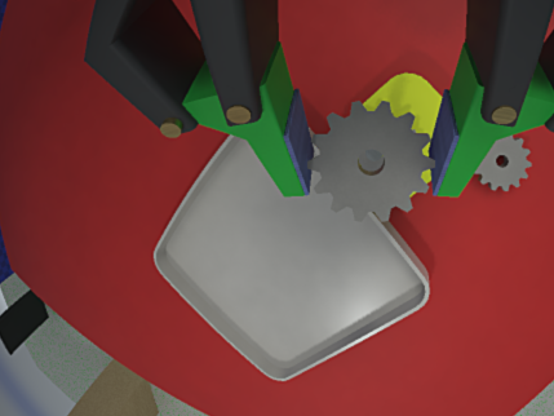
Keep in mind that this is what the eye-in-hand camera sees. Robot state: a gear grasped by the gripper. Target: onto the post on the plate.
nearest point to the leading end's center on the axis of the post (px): [362, 161]
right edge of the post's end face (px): [382, 153]
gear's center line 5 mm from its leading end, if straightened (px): [368, 161]
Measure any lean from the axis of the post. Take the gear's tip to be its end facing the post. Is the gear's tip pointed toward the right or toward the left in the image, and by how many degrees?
Toward the left, 8°
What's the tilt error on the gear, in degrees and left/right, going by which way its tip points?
8° left
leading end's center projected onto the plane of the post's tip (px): [380, 151]
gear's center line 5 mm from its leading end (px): [371, 161]
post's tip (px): [374, 152]
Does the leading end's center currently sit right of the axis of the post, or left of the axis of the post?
right
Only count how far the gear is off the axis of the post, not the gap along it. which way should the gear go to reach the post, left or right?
left
